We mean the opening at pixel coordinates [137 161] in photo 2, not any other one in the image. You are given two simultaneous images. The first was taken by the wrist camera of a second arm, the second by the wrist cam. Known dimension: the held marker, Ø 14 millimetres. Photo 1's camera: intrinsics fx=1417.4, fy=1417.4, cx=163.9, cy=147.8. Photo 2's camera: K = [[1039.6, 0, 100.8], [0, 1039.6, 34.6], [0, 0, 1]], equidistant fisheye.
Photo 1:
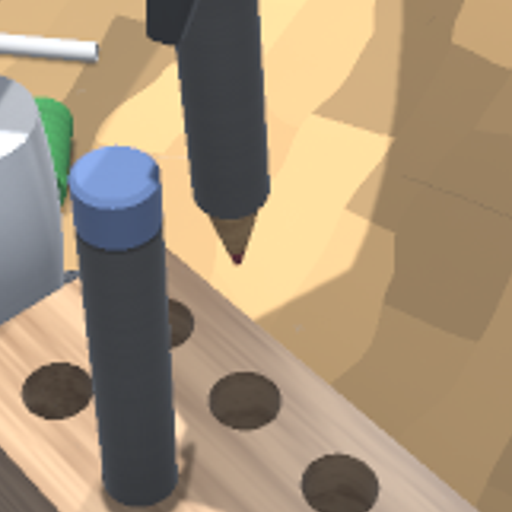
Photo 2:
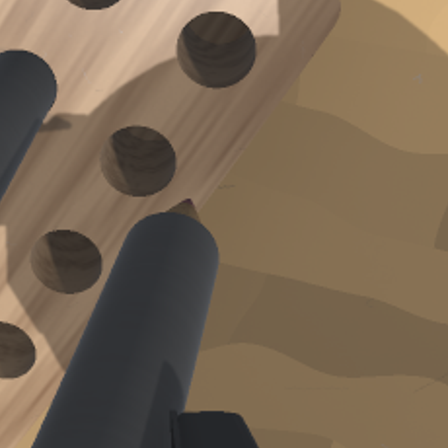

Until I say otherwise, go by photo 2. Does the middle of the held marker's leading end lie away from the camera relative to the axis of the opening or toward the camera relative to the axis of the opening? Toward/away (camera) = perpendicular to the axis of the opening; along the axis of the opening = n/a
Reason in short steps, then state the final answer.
Photo 2: leading end at (188, 202), opening at (137, 161)
Photo 1: leading end at (237, 263), opening at (244, 400)
Let g be the gap along the axis, d the offset away from photo 2's camera, and s the offset to the right in photo 2
s ≈ 9.9 mm
In photo 2 it looks 4.3 mm out along the axis: 0.4 g + 0.92 d - 0.06 s = 4.3
In photo 1 it looks 25.6 mm out along the axis: 0.62 g - 0.34 d + 0.71 s = 25.6
Solving: g = 26.5 mm, d = -6.2 mm
Answer: toward
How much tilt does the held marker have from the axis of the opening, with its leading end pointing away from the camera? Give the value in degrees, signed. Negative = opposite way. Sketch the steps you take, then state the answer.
If it were straight, the held marker would be seen about 25° from end-on
It's seen about 24° from end-on
Its back end leans 25 - 24 = 1° toward the camera, so its leading end points away from the camera
Answer: 1
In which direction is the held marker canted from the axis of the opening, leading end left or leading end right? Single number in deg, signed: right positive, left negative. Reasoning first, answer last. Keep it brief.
Leading end at (188, 202)
50 mm back along its center line: (134, 364)
If it were straight, that would be at (164, 378)
The difference has a component of 32.3 px left
At about 8.5 px/mm, that's 32.3 / 8.5 = 3.8 mm
Its back end leans asin(3.8 / 50) = 4° that way, so its leading end points right
Answer: 4
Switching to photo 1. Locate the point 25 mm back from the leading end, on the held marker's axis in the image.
(229, 172)
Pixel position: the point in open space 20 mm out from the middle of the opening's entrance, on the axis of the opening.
(244, 333)
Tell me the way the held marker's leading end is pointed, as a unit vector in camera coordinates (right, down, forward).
[0.09, 0.70, 0.71]
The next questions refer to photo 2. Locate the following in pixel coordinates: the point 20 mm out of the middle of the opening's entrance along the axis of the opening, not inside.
(126, 206)
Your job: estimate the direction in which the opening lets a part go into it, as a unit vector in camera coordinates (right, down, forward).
[0.13, -0.27, 0.95]
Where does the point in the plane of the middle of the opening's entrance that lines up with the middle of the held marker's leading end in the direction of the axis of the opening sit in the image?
(196, 141)
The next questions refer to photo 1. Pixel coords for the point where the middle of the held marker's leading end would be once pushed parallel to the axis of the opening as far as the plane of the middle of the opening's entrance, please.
(238, 354)
